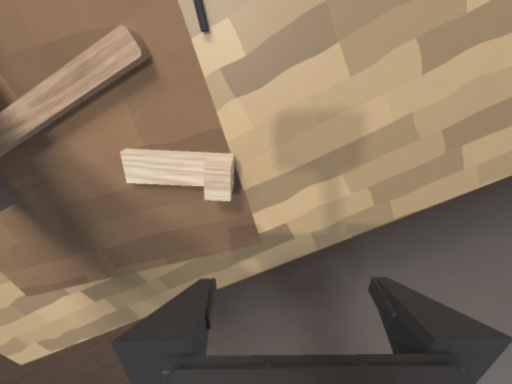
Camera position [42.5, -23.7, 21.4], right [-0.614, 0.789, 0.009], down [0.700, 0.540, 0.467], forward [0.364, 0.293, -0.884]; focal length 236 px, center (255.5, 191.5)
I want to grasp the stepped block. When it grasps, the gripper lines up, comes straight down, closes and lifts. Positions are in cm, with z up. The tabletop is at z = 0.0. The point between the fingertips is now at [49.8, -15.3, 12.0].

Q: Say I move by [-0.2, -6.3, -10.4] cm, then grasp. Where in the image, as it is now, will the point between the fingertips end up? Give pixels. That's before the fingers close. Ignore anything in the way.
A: [224, 155]

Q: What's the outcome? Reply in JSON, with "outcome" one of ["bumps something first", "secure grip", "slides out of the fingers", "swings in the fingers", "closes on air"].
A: {"outcome": "secure grip"}

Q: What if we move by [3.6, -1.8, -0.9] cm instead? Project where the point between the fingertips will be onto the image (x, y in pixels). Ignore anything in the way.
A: [231, 292]

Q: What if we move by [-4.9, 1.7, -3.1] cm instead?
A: [358, 212]
